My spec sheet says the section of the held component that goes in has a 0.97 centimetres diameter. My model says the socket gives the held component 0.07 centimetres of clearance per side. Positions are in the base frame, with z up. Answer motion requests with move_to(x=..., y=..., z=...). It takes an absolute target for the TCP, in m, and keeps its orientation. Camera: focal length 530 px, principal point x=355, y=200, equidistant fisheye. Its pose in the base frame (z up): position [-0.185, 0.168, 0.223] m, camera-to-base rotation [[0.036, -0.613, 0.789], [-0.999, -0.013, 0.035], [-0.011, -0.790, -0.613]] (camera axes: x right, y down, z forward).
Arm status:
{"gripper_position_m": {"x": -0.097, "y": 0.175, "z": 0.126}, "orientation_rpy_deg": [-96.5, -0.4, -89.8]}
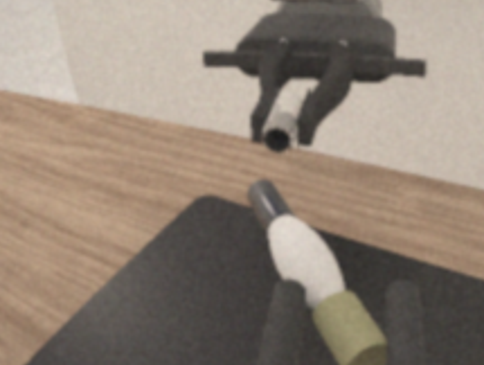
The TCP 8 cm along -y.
move_to(x=-0.097, y=0.095, z=0.126)

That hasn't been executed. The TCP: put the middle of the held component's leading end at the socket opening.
move_to(x=-0.048, y=0.179, z=0.115)

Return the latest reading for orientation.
[-96.5, -0.4, -89.8]
